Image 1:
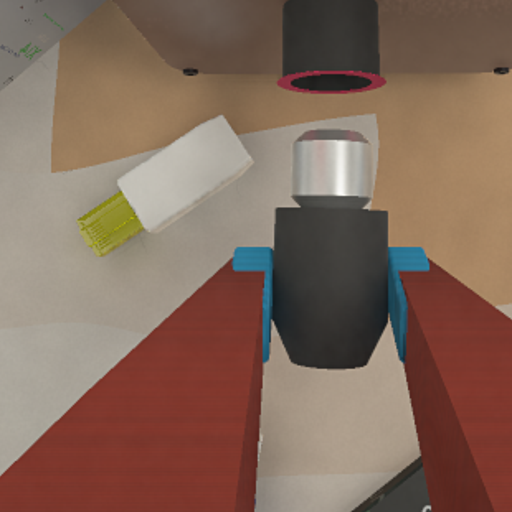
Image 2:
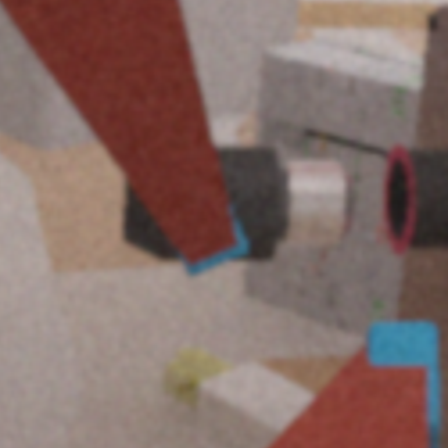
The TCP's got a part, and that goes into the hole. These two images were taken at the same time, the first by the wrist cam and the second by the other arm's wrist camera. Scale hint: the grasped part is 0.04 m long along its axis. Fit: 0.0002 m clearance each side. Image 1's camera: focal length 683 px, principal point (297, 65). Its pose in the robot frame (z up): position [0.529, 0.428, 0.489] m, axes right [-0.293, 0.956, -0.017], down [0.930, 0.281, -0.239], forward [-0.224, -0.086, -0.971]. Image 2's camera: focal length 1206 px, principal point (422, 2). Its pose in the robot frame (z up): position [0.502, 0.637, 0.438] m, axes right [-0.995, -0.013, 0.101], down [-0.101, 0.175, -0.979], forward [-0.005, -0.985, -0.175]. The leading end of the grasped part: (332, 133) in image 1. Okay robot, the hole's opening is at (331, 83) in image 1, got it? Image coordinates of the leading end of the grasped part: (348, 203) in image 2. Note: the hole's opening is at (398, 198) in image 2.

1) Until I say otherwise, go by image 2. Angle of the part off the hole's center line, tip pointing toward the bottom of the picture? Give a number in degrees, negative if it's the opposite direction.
0
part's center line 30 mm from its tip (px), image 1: (329, 302)

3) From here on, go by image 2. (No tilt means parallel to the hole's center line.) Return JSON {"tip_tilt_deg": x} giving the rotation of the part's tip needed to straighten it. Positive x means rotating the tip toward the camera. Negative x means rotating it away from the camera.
{"tip_tilt_deg": -2}

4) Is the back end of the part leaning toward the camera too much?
No
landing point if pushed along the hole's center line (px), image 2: (397, 203)
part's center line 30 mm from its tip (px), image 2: (181, 203)
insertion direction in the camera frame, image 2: [0.95, 0.05, 0.29]
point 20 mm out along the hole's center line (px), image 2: (291, 199)
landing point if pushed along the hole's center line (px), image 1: (332, 84)
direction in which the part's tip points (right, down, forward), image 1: [0.03, -0.97, 0.24]

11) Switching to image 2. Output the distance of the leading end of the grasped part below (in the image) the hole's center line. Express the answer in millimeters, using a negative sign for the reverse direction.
0.9

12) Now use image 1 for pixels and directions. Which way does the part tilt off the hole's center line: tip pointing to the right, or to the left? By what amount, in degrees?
right, 2°

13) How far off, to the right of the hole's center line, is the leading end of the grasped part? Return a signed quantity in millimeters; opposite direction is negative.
0.2
